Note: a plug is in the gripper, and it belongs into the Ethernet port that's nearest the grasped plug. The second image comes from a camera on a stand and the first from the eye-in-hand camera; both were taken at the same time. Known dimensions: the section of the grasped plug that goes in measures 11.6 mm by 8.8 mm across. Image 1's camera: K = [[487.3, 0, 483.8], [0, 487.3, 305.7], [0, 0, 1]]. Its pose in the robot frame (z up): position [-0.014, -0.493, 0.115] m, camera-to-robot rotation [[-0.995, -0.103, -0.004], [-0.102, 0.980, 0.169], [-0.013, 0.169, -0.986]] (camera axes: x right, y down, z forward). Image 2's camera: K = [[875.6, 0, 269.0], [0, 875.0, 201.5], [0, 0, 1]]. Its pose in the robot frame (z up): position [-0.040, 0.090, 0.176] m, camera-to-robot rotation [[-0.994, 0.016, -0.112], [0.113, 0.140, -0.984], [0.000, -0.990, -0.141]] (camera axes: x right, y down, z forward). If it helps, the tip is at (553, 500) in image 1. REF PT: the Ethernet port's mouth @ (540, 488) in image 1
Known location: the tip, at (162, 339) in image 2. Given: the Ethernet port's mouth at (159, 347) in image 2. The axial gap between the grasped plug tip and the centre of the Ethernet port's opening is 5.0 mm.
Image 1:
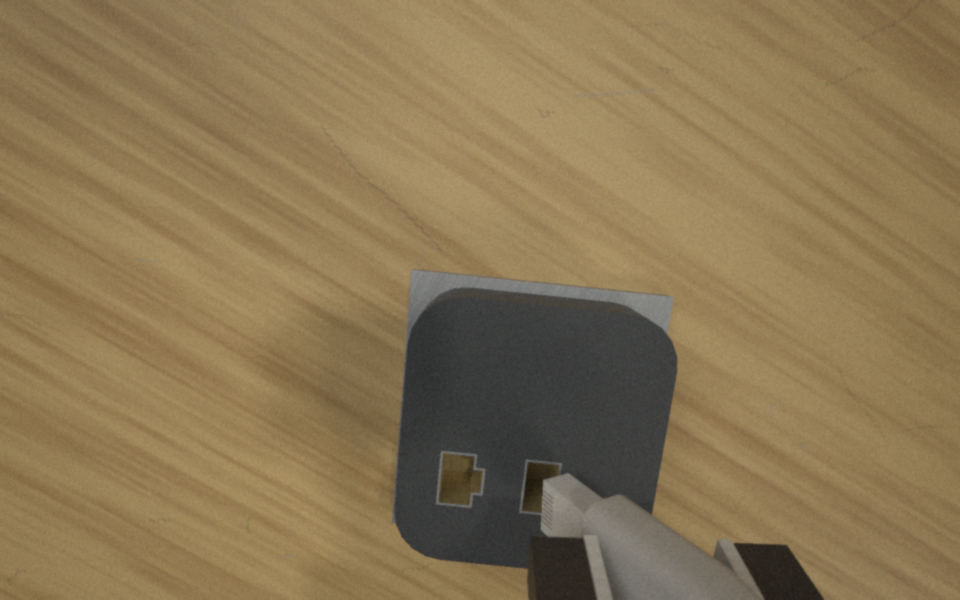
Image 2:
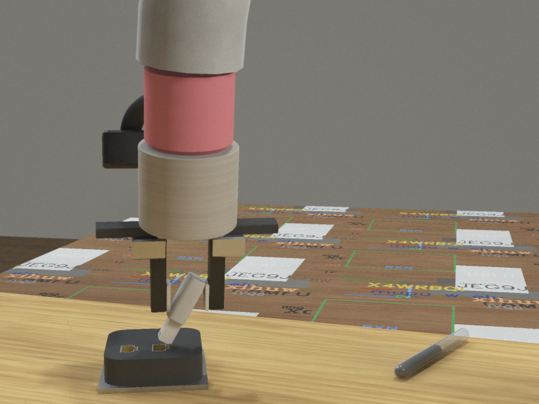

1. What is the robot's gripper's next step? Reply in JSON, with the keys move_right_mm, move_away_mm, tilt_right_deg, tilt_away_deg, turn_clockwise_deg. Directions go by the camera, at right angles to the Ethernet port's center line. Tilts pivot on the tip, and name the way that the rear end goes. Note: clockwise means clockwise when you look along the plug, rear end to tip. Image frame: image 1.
{"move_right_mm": -2.4, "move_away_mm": -0.6, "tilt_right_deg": -29, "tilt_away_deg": -8, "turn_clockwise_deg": 4}
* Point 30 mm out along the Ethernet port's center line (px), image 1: (558, 583)
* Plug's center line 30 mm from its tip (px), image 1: (663, 593)
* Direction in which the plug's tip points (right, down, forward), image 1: [-0.48, -0.17, 0.86]
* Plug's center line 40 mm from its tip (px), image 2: (194, 283)
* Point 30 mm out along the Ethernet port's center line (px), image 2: (158, 300)
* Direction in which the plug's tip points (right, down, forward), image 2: [-0.49, 0.87, 0.04]
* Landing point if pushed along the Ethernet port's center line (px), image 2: (163, 347)
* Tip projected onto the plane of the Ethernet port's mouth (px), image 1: (551, 488)
